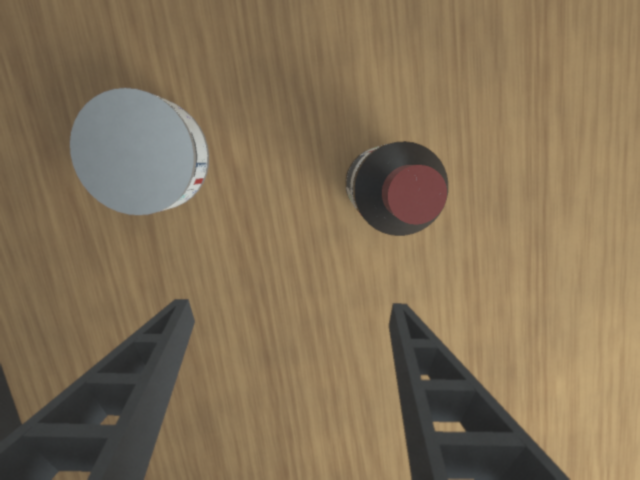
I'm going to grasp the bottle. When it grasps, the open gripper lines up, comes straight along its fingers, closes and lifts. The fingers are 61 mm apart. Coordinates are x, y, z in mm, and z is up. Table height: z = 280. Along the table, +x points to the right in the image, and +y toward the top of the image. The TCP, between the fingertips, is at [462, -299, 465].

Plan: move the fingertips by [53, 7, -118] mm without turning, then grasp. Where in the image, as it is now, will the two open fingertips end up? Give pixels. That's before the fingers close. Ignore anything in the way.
[343, 225] and [441, 227]

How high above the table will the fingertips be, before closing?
67 mm

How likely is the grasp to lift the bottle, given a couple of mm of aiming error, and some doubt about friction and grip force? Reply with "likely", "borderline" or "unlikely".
unlikely
